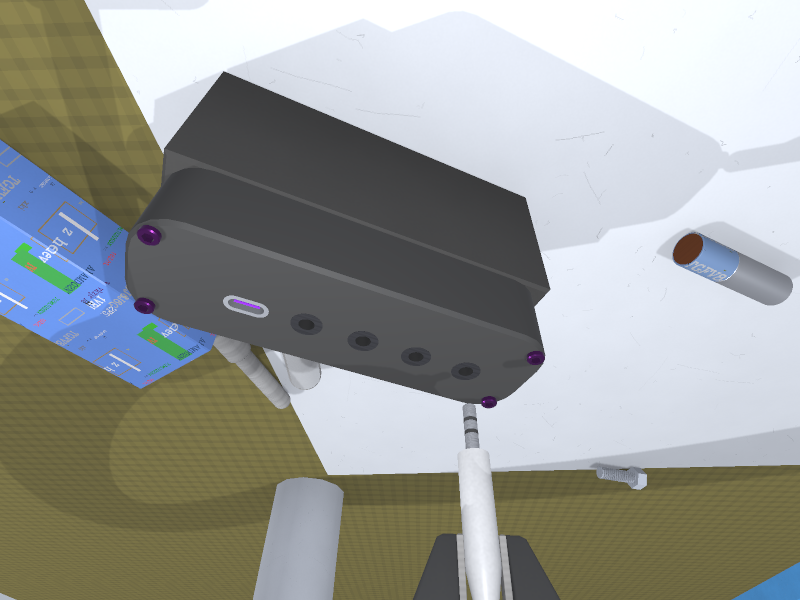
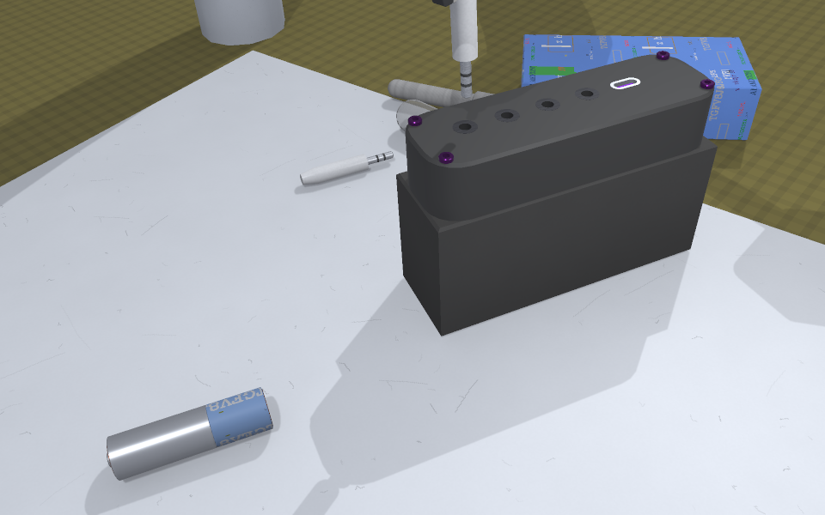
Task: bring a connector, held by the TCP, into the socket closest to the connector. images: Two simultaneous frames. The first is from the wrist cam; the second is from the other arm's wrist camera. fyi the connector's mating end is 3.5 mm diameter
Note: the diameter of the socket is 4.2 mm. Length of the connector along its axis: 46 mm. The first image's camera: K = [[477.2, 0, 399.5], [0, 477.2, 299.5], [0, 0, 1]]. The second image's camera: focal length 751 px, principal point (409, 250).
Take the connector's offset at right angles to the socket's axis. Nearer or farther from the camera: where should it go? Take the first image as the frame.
farther

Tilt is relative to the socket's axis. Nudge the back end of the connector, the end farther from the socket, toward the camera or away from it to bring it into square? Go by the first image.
Toward the camera

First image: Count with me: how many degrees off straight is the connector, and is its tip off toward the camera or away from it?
2 degrees, toward the camera.

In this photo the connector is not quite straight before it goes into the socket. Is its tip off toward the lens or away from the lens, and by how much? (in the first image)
Toward the lens, 2°
